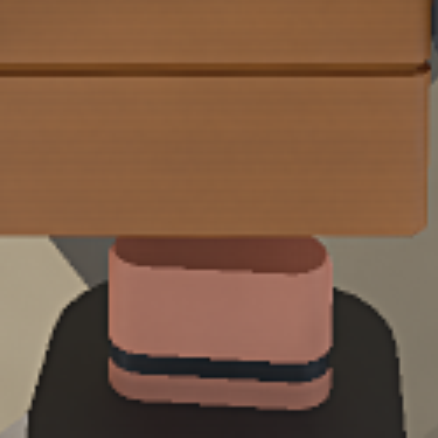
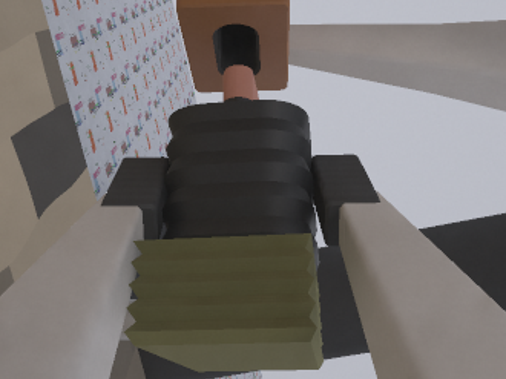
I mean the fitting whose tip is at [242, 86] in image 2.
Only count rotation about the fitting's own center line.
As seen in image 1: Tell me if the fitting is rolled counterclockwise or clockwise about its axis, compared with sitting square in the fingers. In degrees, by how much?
8 degrees clockwise
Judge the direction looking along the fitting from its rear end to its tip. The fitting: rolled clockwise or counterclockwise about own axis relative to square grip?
counterclockwise
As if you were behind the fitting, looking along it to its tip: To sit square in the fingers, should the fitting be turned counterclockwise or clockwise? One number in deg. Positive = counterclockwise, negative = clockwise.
-8
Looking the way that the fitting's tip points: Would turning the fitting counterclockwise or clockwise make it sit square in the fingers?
clockwise
